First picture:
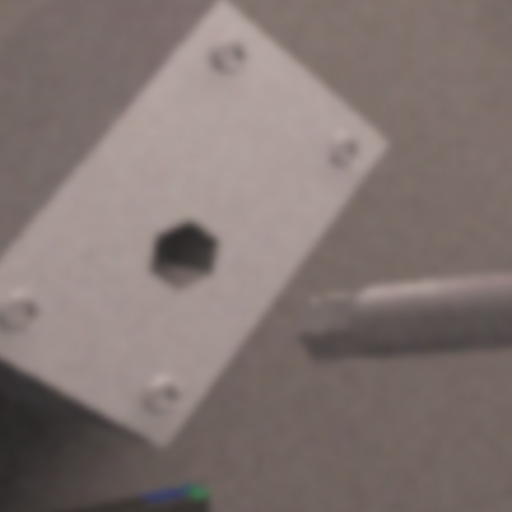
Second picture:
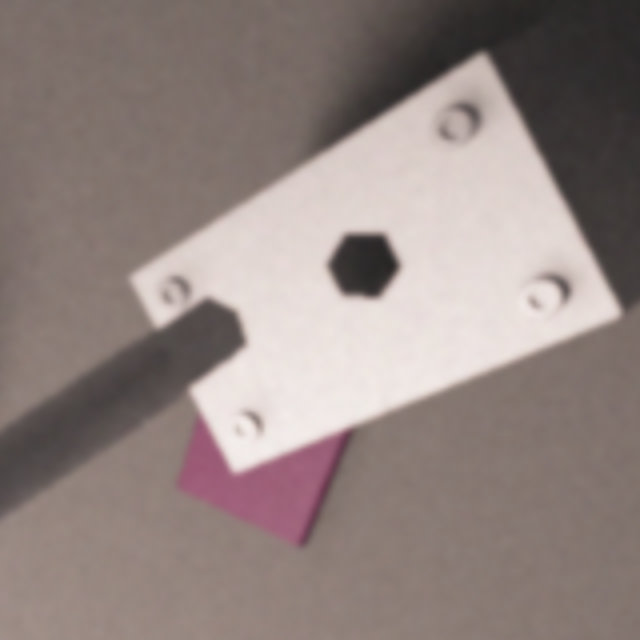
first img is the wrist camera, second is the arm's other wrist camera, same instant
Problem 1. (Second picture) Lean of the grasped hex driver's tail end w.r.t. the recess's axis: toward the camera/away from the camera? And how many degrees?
away, 13.0°

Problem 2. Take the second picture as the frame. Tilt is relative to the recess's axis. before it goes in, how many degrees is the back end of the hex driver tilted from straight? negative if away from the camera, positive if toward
-13.0°

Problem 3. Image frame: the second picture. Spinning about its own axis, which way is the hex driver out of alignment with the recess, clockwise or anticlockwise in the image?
It's out clockwise.

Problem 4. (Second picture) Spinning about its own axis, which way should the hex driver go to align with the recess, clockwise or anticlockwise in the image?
It should go anticlockwise.

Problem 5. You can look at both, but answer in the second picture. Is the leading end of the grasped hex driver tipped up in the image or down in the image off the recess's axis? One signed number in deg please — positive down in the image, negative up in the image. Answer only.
-3.3

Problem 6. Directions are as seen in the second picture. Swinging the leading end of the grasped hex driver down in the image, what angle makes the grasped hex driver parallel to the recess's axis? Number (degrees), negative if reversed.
3.3

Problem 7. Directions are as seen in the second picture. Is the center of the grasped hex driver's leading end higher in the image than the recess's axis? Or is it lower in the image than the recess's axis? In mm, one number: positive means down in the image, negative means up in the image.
-2

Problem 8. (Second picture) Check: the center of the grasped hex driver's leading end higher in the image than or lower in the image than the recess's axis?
higher

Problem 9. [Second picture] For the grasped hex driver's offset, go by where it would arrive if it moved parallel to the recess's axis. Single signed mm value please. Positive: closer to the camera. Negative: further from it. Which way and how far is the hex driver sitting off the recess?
4

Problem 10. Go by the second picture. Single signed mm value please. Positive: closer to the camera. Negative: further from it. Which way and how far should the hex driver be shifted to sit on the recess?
-4
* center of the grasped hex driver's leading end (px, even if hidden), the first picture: (323, 328)
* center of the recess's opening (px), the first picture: (184, 255)
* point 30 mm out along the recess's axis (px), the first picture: (327, 289)
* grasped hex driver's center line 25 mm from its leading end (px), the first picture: (470, 315)
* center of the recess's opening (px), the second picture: (363, 265)
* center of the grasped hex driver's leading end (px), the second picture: (221, 327)
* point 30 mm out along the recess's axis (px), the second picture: (204, 359)
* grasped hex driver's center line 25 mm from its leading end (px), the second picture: (51, 441)
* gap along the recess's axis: 30 mm
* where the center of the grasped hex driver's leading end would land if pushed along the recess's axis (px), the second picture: (385, 231)
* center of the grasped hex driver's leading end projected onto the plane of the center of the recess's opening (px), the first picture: (178, 291)
